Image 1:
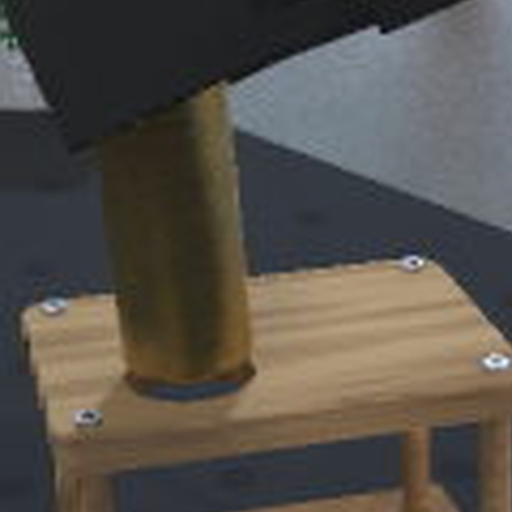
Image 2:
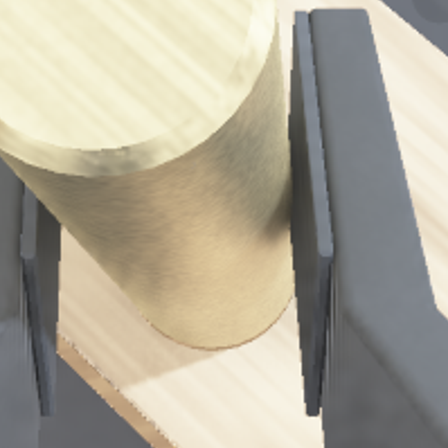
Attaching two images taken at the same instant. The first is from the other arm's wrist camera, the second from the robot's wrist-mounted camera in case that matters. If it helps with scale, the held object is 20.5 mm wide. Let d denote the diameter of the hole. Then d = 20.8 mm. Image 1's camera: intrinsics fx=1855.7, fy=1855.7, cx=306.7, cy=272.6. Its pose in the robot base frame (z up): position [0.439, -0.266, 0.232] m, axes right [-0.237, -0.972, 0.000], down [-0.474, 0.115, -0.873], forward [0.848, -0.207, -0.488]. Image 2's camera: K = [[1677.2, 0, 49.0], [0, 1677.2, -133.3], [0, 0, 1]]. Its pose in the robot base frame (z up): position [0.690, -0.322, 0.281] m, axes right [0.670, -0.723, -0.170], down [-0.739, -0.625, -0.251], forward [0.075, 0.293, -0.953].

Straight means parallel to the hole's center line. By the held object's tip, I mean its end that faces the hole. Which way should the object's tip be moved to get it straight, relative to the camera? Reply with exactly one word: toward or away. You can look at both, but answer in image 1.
toward
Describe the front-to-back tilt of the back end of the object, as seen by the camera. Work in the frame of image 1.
Leaning toward the camera
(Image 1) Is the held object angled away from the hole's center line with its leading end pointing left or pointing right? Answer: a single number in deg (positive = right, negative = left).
3
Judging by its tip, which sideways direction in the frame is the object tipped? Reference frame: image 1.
Right
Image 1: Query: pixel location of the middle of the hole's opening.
x=189, y=374
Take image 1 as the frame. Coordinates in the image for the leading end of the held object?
x=189, y=356
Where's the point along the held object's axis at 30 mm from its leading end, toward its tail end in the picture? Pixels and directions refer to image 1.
x=168, y=179
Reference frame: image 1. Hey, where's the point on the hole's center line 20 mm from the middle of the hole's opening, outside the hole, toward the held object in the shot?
x=182, y=255
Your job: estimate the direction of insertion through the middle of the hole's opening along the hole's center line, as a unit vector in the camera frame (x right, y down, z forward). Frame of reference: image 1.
[0.03, 0.93, 0.36]
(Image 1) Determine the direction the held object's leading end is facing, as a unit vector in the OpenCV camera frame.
[0.08, 0.90, 0.42]
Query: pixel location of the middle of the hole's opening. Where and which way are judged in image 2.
x=210, y=260
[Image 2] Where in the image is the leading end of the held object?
x=210, y=258
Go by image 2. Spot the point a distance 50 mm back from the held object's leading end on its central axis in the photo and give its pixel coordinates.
x=177, y=181
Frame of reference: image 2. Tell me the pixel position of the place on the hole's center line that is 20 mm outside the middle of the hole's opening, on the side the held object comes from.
x=213, y=235
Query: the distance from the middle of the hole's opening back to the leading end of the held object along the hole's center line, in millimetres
3.0 mm
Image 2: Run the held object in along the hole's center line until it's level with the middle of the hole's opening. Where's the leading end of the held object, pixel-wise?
x=210, y=261
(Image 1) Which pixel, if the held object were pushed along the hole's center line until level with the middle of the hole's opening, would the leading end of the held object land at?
x=190, y=374
